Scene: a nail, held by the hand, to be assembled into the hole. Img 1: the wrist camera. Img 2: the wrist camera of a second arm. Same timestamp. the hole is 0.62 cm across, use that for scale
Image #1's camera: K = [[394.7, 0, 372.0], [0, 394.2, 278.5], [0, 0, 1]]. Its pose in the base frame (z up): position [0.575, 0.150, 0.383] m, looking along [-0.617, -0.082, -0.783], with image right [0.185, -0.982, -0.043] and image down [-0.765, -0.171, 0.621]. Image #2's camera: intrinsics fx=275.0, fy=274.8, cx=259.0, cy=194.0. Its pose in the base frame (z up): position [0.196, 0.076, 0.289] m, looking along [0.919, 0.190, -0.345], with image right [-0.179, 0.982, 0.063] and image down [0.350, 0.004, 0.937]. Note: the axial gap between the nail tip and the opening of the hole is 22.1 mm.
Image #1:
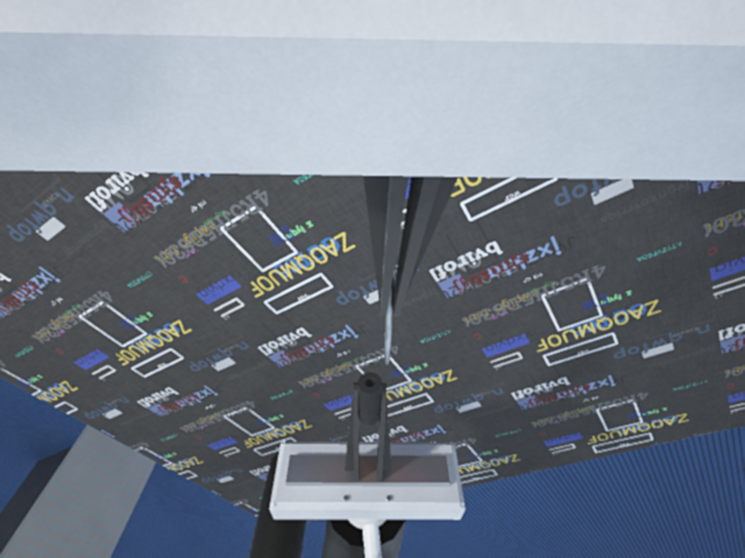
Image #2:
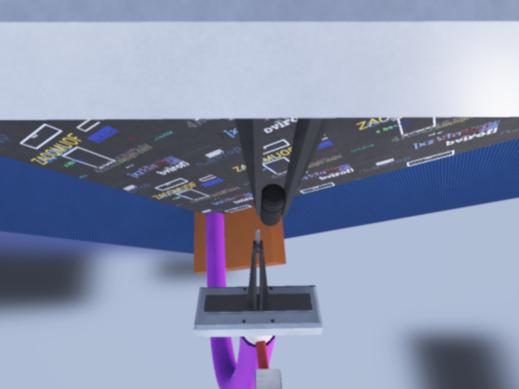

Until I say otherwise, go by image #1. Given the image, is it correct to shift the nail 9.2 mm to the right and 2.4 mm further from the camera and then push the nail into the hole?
Not yet. That move goes the wrong way. Move the nail 9.2 mm to the left and 2.4 mm further from the camera. Then push it straight in.
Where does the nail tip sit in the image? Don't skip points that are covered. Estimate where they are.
(386, 364)
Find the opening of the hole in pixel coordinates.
(369, 382)
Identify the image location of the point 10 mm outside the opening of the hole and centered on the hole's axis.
(370, 372)
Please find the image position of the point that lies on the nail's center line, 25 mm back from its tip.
(388, 335)
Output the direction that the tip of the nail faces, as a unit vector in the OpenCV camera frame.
[-0.01, 0.75, 0.67]
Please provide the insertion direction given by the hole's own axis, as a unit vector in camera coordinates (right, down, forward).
[-0.02, 0.74, 0.67]
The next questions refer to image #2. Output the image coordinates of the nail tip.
(257, 229)
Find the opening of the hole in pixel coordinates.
(270, 216)
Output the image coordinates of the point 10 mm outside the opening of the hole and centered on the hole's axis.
(269, 220)
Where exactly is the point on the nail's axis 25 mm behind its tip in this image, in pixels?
(257, 237)
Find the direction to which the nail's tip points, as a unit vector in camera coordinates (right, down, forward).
[0.00, -0.40, -0.92]
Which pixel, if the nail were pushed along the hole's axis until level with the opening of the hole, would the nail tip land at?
(257, 220)
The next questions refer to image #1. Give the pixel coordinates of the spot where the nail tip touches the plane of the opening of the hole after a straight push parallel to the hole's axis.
(385, 386)
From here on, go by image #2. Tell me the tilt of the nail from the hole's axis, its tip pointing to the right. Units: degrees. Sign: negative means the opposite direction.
-1
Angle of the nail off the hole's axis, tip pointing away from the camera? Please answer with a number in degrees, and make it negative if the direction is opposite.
-1
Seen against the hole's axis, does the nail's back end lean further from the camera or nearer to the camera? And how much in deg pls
1 deg further
